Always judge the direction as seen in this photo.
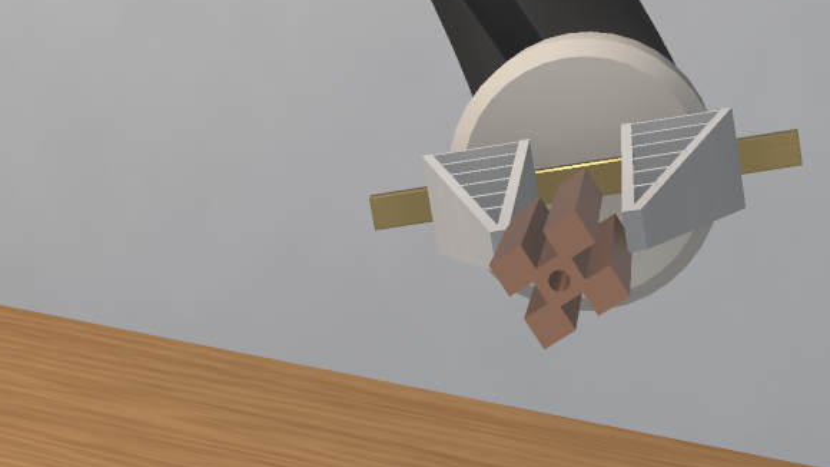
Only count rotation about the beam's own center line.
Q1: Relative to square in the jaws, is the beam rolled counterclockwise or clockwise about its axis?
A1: Counterclockwise
